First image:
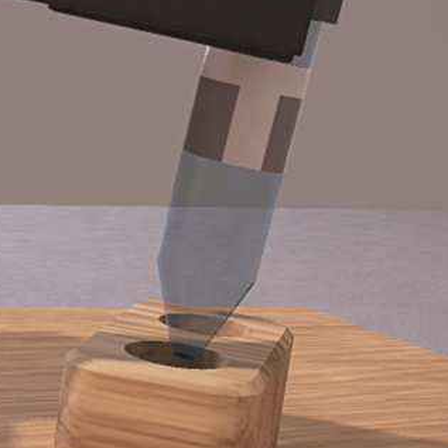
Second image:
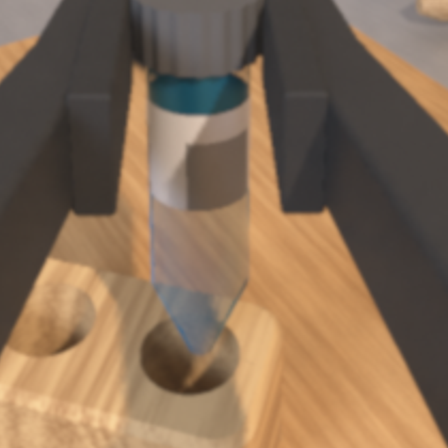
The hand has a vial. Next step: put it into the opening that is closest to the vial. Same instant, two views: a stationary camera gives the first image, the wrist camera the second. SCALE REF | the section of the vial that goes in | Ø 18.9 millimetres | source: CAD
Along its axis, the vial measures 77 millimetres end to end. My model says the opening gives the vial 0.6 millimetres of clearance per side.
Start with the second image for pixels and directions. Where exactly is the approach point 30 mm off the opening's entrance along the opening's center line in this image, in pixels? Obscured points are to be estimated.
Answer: x=185, y=234
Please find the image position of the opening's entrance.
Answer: x=189, y=352
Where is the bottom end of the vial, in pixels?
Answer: x=200, y=346
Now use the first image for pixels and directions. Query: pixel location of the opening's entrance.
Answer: x=176, y=354
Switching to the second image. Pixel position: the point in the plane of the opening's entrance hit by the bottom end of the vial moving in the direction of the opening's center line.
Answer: x=200, y=347
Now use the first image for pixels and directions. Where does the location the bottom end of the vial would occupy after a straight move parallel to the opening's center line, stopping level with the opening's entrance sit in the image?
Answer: x=183, y=358
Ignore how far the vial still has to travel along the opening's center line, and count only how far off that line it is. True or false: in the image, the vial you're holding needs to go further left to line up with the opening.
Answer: True
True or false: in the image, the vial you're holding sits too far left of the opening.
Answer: False
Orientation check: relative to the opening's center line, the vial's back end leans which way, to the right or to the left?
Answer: Right
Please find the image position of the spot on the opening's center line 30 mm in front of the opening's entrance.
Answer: x=198, y=199
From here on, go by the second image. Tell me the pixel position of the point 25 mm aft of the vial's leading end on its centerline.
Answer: x=199, y=240
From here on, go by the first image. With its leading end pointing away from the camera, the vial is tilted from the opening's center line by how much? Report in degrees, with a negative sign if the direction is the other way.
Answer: 0
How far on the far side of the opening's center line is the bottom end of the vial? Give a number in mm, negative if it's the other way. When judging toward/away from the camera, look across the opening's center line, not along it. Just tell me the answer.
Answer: -2.0
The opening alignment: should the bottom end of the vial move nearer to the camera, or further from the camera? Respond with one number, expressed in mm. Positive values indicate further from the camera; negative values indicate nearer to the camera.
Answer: 2.0
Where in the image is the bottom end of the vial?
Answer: x=184, y=356
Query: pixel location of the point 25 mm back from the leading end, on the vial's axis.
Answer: x=216, y=228
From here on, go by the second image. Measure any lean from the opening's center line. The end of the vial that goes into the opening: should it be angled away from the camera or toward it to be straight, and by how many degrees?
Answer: Away from the camera, 6°
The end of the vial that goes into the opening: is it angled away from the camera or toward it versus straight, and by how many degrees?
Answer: Toward the camera, 6°
